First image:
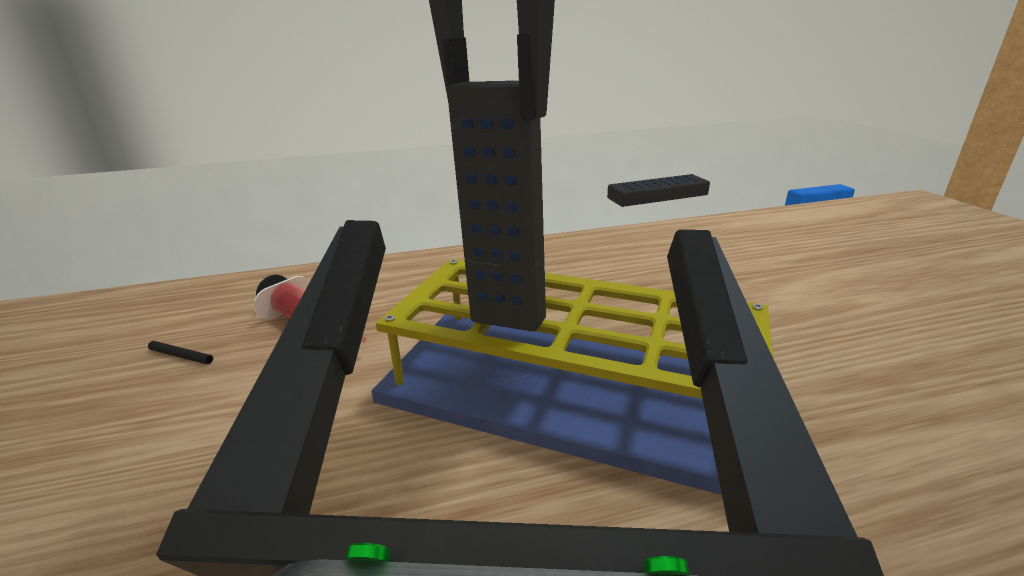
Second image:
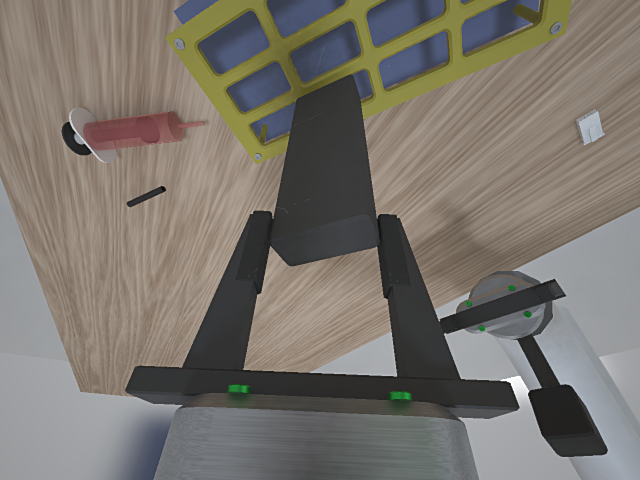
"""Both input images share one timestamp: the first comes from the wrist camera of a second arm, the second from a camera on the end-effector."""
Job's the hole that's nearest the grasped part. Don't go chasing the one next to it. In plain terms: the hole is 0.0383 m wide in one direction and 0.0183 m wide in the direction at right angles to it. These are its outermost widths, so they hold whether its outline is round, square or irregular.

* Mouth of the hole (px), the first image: (519, 330)
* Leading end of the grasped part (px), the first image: (508, 319)
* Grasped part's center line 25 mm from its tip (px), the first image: (505, 276)
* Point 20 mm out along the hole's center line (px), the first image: (518, 296)
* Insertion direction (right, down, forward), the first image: [0.02, 0.88, 0.47]
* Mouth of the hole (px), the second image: (341, 98)
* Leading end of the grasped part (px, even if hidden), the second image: (328, 100)
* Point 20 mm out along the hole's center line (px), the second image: (343, 113)
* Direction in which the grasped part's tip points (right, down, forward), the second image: [0.04, -0.78, 0.63]
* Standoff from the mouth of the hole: 3 mm
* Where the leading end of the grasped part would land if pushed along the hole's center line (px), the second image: (328, 98)
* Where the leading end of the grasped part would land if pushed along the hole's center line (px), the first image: (508, 324)
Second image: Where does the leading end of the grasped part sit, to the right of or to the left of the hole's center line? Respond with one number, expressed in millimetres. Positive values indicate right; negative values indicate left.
-8
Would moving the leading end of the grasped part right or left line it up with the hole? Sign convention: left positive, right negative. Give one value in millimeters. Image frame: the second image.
-8
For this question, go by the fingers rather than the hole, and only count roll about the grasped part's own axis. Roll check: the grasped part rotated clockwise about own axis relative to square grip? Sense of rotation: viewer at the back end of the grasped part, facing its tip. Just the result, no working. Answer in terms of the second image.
No
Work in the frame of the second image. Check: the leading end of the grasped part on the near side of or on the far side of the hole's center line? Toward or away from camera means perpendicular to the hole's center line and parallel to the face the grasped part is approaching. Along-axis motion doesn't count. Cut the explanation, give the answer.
Near side
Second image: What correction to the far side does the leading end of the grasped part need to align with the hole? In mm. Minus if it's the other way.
1
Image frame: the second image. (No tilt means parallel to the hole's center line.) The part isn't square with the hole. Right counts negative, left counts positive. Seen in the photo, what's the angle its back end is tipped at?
2°
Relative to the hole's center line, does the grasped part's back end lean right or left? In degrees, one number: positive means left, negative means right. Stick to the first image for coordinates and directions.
2
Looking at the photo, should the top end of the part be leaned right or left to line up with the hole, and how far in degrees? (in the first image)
Right, 2°
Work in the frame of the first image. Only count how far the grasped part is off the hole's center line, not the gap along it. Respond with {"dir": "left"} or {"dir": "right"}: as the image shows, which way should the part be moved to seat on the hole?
{"dir": "right"}
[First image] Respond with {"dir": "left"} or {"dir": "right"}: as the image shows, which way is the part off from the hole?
{"dir": "left"}
